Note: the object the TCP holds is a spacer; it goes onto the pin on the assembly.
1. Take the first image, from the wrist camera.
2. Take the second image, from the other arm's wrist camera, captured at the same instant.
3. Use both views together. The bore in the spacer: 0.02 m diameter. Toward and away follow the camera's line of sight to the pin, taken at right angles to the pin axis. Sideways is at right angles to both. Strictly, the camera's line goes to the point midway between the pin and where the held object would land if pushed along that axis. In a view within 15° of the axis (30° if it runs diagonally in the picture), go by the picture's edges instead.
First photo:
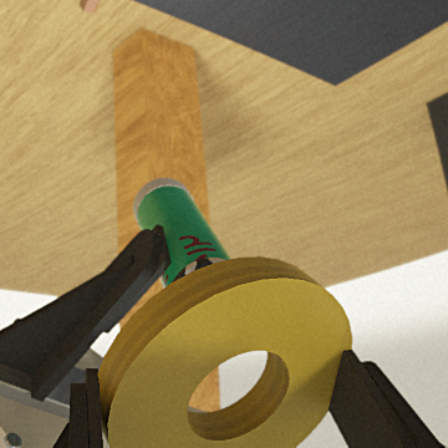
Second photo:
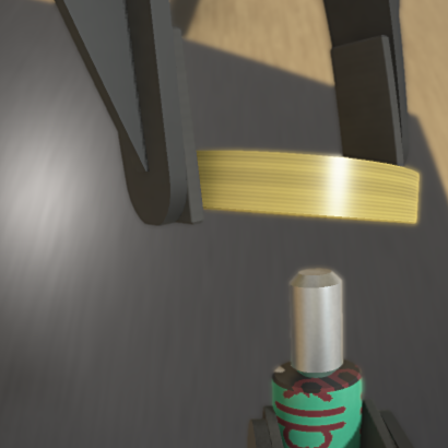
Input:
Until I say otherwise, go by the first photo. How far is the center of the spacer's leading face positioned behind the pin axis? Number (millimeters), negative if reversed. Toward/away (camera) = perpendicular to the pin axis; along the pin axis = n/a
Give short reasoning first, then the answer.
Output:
The first photo: leading end at [219, 371], pin at [232, 341]
The second photo: leading end at [282, 215], pin at [315, 271]
Let g be the gap along the axis, d the offset away from the first photo's camera, and s the offset to the right in the first photo
s ≈ -4.6 mm
In the first photo it looks 3.9 mm out along the axis: 0.64 g + 0.77 d + 0.02 s = 3.9
In the second photo it looks 10.3 mm out along the axis: 0.98 g - 0.08 d + 0.2 s = 10.3
Solving: g = 11.1 mm, d = -4.1 mm
Final answer: -4.1
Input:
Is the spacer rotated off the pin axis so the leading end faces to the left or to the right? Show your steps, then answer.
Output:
Leading end at [219, 371]
10 mm back along its center line: [244, 403]
If it were straight, that would be at [234, 405]
The difference has a component of 9.3 px to the right
At about 5.89 px/mm, that's 9.3 / 5.89 = 1.6 mm
Its rear end leans asin(1.6 / 10) = 9° that way, so its leading end points to the left
Final answer: left
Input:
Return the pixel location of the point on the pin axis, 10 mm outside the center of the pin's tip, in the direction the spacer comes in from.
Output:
[246, 370]
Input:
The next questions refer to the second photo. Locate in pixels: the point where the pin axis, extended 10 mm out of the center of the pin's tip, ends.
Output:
[313, 218]
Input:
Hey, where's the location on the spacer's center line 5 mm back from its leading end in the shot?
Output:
[284, 187]
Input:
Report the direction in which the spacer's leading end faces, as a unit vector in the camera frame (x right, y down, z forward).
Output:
[-0.08, 0.99, -0.06]
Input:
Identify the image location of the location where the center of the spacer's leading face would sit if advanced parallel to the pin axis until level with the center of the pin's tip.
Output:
[285, 276]
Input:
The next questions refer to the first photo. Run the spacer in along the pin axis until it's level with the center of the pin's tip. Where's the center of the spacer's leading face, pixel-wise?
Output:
[204, 337]
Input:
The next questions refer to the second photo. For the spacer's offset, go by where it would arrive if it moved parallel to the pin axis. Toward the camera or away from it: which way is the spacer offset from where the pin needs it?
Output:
Toward
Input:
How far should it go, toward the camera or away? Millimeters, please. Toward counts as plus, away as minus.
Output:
-2.7 mm
